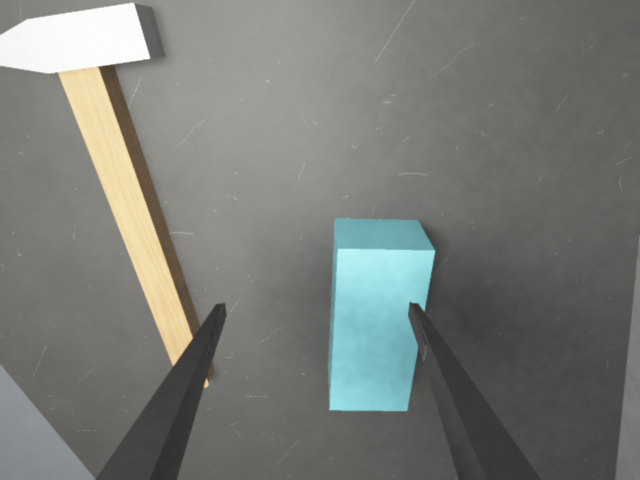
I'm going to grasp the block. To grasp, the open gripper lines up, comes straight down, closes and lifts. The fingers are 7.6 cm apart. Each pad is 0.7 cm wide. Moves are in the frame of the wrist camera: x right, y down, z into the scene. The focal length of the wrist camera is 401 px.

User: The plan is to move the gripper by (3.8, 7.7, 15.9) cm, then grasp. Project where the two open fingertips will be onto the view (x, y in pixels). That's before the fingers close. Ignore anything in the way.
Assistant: (318, 370) and (411, 370)

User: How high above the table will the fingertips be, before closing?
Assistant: 1.4 cm

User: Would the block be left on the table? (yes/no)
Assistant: no
